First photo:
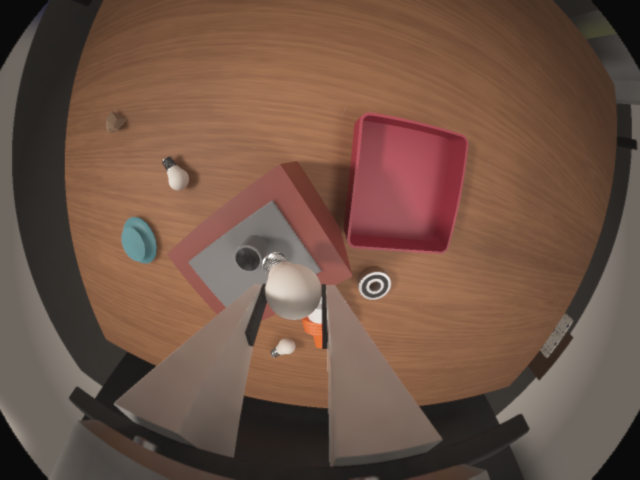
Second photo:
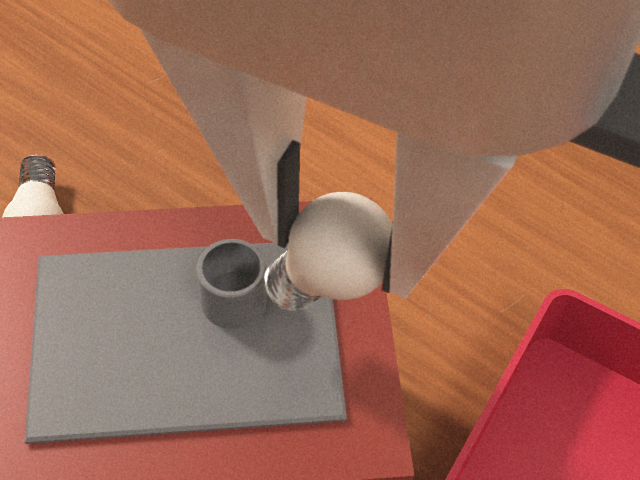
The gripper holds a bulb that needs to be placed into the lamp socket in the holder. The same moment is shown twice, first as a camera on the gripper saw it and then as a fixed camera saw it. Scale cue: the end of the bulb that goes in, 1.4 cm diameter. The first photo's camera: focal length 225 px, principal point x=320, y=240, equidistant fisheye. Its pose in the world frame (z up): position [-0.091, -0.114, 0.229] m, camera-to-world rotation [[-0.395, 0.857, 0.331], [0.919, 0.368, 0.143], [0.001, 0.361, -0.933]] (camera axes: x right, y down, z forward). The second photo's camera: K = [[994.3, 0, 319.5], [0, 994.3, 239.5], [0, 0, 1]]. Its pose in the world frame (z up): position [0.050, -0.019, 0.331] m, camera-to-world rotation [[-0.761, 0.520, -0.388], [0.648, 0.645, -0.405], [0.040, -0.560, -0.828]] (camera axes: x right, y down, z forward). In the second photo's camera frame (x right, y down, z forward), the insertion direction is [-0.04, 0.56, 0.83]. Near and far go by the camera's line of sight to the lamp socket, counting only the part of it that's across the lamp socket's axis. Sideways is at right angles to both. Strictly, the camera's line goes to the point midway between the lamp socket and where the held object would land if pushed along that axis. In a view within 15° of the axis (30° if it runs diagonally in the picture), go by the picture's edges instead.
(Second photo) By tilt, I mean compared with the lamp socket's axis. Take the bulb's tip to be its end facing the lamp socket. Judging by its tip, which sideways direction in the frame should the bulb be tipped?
Right
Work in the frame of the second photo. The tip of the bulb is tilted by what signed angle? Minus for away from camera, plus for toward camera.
-14°
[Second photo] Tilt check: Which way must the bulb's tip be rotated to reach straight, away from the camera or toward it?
The tip must be rotated 14° toward the camera.
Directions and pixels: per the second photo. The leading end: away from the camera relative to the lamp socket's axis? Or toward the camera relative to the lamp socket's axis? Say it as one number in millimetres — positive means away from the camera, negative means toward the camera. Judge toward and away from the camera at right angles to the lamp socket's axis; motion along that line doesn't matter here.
-8
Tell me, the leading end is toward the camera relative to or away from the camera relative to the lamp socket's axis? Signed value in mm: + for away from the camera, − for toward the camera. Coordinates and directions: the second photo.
-8
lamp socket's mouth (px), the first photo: x=247, y=259
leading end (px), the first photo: x=274, y=263
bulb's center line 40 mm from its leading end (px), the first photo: x=303, y=306
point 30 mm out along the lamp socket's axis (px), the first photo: x=229, y=289
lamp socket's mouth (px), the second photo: x=231, y=266
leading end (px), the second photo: x=289, y=284
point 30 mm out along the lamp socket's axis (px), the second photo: x=226, y=195
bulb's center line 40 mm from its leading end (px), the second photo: x=365, y=228
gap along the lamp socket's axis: 4 mm
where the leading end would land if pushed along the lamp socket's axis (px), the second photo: x=288, y=292
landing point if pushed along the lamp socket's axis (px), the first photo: x=275, y=260
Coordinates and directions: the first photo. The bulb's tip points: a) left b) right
a
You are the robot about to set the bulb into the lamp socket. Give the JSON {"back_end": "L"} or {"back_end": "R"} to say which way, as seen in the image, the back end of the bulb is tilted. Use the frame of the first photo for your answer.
{"back_end": "R"}
